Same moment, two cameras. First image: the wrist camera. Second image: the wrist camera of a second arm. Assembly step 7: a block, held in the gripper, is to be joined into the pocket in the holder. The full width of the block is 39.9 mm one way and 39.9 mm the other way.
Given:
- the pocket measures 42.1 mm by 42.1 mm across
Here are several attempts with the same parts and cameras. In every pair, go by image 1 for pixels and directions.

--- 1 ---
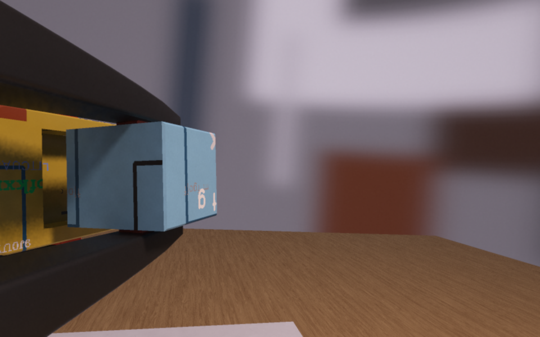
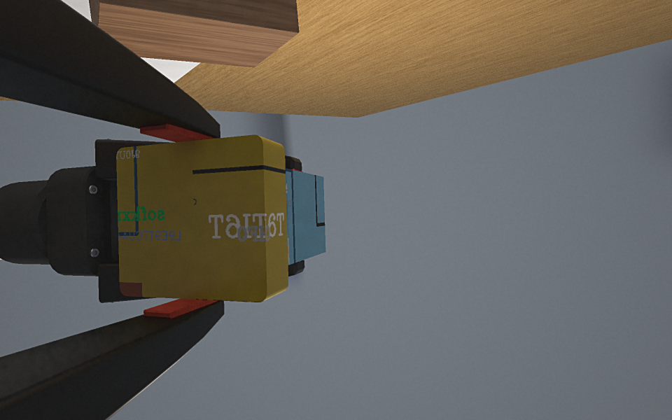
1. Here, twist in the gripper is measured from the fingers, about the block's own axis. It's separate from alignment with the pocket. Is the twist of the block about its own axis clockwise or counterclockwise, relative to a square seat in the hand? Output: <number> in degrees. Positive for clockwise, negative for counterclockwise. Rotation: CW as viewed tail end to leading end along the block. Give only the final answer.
0

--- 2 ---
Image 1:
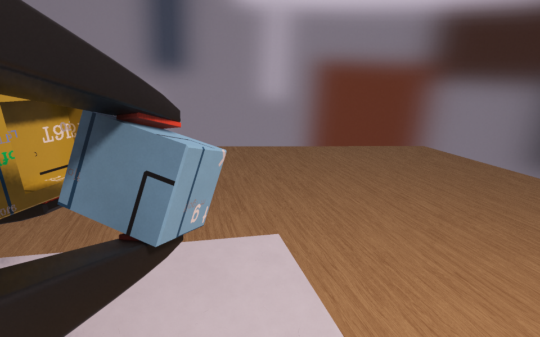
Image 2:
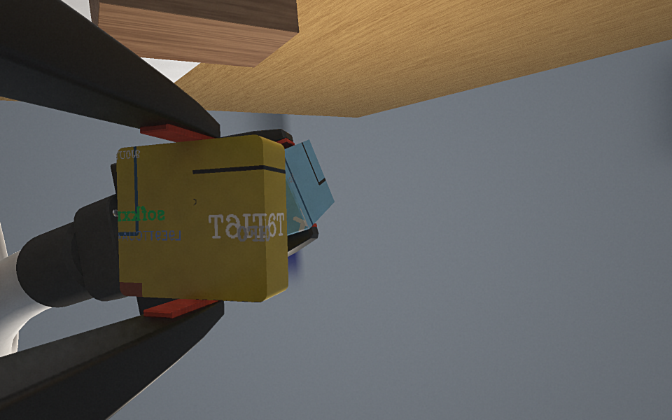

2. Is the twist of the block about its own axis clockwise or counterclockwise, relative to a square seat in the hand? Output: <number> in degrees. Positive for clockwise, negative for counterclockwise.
-1

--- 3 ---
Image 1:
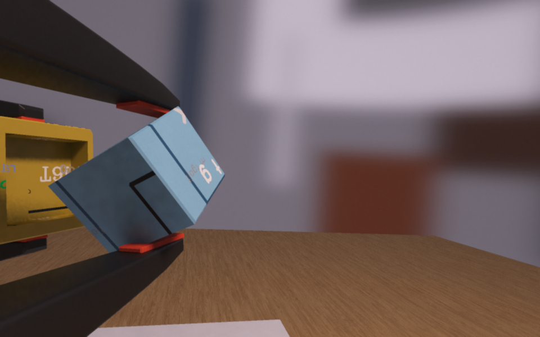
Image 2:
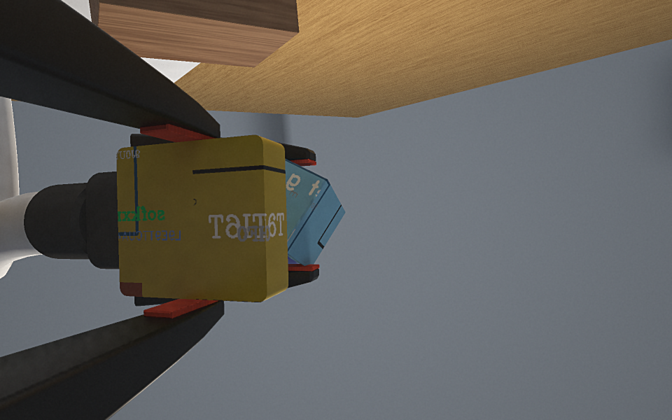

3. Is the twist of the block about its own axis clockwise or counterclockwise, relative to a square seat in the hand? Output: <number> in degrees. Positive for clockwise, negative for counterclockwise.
-29
